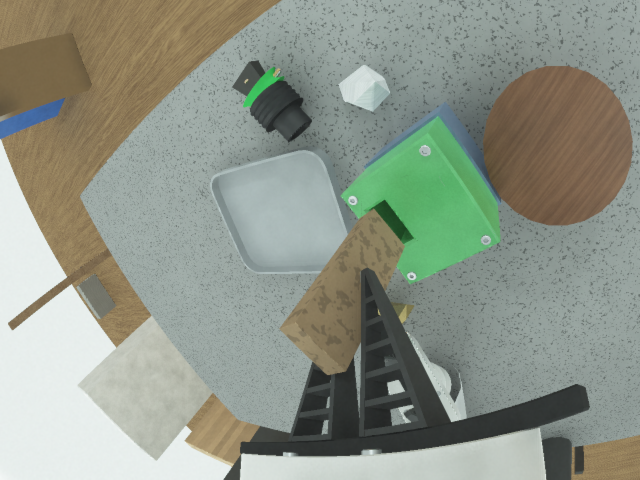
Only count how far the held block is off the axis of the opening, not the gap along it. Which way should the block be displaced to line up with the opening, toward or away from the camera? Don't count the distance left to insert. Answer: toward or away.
away
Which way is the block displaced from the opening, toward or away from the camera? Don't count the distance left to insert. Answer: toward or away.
toward
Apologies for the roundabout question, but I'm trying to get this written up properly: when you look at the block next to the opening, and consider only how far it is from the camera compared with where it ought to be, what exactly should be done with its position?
Move it farther from the camera
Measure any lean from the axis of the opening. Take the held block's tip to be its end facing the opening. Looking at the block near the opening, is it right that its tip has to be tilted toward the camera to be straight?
No
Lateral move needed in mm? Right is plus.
2.0 mm
